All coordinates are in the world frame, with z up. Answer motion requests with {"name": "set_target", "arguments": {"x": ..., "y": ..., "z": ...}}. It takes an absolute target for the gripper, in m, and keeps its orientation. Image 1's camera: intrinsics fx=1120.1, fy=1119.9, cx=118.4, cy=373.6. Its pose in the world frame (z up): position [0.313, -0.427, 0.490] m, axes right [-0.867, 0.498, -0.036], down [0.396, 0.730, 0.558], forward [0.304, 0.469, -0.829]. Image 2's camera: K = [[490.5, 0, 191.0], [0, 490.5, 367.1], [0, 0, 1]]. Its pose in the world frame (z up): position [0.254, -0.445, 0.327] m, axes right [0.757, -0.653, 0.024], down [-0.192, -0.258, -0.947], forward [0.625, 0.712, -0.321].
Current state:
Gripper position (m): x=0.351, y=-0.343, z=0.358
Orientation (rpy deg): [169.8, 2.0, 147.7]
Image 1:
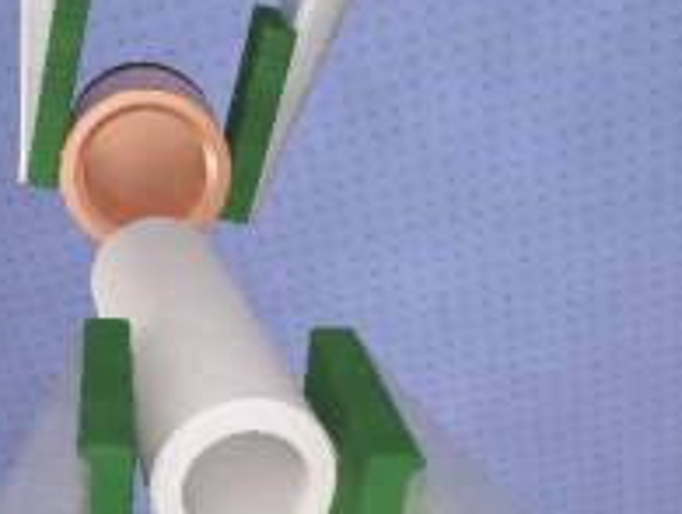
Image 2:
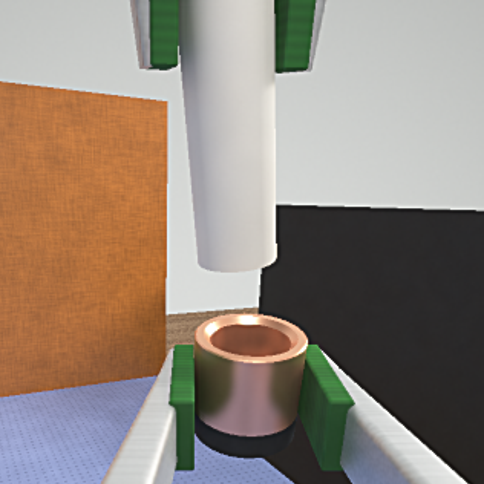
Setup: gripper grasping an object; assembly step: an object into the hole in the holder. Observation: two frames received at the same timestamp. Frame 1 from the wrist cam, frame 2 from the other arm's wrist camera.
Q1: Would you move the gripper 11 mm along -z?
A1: {"name": "set_target", "arguments": {"x": 0.351, "y": -0.343, "z": 0.347}}
